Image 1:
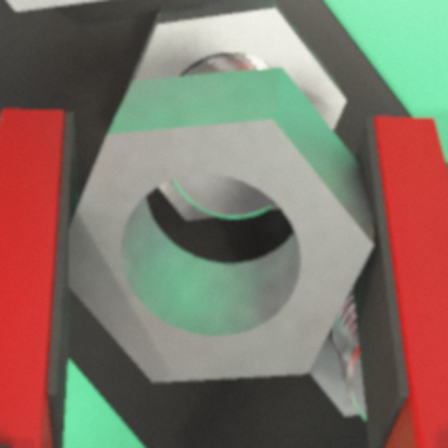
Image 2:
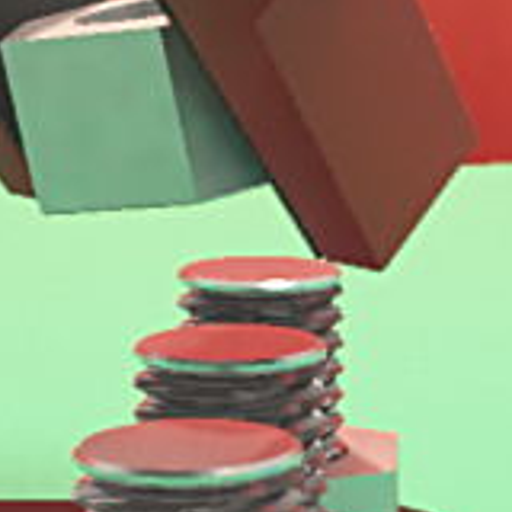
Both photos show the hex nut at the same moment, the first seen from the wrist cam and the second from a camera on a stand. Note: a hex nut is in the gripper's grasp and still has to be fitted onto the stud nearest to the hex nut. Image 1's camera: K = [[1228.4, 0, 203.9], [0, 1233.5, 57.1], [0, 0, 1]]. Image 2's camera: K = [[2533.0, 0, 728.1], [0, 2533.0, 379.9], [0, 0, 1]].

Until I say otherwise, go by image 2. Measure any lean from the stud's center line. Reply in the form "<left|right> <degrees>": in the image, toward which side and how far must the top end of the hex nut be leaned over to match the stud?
right 11

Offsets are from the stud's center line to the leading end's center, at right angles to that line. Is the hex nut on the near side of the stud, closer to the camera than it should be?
No

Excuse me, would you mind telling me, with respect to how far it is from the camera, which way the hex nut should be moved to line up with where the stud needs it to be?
Nearer the camera

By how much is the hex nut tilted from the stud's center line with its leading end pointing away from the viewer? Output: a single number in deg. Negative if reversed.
1

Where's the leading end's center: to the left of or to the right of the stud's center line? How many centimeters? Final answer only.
Left, 0.11 cm

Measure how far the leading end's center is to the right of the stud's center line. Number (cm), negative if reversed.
-0.11
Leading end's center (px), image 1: (225, 191)
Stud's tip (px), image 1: (234, 153)
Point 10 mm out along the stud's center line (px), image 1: (237, 179)
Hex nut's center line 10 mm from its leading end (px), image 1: (214, 238)
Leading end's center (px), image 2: (214, 170)
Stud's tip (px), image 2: (230, 341)
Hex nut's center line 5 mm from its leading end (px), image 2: (201, 109)
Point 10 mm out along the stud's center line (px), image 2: (228, 219)
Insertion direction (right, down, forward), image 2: [-0.03, 0.98, 0.21]
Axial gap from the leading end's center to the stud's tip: 1.38 cm
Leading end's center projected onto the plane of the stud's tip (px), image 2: (216, 339)
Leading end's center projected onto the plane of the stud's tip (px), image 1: (222, 154)
